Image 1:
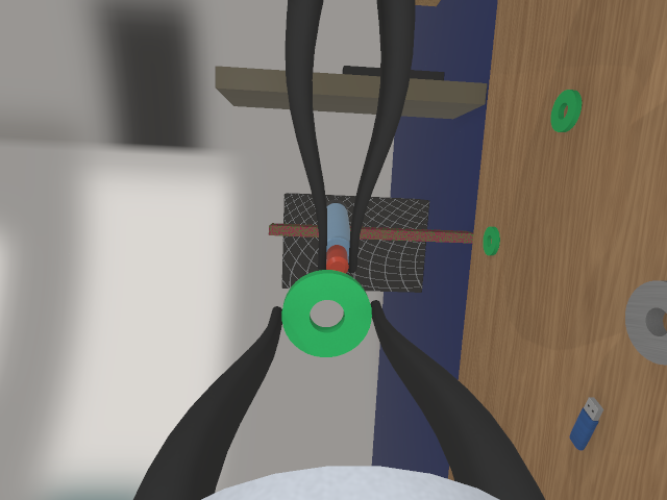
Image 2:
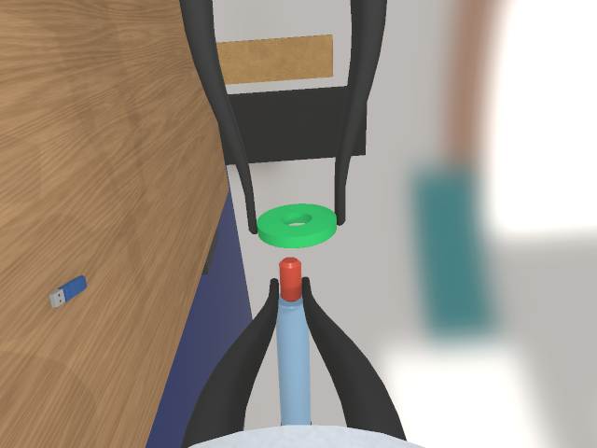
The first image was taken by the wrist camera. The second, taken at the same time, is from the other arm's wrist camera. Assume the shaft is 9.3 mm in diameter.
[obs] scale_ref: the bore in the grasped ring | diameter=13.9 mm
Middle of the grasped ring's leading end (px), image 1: (326, 311)
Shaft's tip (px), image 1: (337, 268)
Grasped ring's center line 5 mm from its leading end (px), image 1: (327, 316)
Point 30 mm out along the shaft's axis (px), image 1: (338, 301)
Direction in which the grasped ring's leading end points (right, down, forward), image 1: [-0.06, -0.24, 0.97]
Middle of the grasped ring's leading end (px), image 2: (297, 229)
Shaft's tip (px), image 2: (290, 260)
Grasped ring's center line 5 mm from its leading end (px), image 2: (296, 219)
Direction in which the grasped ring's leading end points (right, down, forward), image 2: [0.07, 0.90, 0.43]
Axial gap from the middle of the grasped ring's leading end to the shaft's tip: 8 mm
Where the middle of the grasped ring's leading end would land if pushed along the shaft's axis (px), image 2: (297, 245)
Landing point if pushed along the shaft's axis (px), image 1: (326, 302)

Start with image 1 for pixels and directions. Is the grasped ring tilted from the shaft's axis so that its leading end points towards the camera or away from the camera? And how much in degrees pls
6° away

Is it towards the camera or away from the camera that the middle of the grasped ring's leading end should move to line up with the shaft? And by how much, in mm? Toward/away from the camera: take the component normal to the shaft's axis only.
16 mm towards

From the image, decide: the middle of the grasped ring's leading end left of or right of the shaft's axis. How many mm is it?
4 mm left

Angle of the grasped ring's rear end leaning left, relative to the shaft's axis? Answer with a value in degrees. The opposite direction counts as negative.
-3

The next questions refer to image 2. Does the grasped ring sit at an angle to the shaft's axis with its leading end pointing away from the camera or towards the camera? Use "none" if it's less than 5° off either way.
Away

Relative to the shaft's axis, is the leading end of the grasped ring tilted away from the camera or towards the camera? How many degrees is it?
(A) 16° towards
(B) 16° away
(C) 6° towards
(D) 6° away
D
